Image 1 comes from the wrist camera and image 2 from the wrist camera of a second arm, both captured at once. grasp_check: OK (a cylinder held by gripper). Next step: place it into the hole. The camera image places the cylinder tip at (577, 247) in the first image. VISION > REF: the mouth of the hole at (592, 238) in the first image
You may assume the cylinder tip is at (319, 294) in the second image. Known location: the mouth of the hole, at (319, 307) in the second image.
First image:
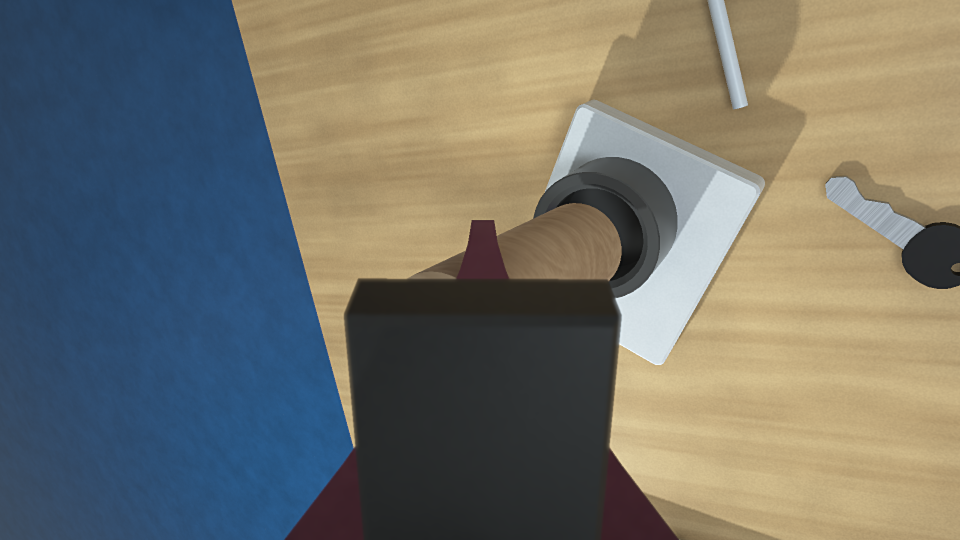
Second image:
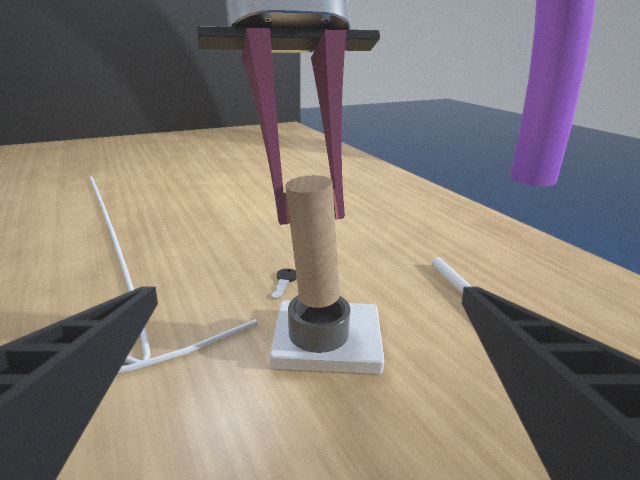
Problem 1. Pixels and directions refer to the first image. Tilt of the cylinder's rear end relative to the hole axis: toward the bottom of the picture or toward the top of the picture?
up
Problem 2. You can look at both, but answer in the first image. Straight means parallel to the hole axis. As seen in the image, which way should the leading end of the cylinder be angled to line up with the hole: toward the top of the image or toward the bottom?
top
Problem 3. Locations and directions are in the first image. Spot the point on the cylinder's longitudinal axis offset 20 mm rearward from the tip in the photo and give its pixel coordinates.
(552, 263)
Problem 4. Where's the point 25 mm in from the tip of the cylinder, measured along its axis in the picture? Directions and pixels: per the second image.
(316, 263)
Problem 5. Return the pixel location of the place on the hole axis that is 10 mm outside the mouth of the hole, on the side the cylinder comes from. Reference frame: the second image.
(319, 295)
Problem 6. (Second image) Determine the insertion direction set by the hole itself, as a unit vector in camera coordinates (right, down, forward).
[-0.02, 0.89, 0.45]
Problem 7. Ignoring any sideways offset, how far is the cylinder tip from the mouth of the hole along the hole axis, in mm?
11 mm
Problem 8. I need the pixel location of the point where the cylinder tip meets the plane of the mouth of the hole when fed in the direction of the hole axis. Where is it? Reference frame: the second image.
(319, 308)
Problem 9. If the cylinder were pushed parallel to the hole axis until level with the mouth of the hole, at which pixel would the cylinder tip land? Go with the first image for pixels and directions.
(590, 236)
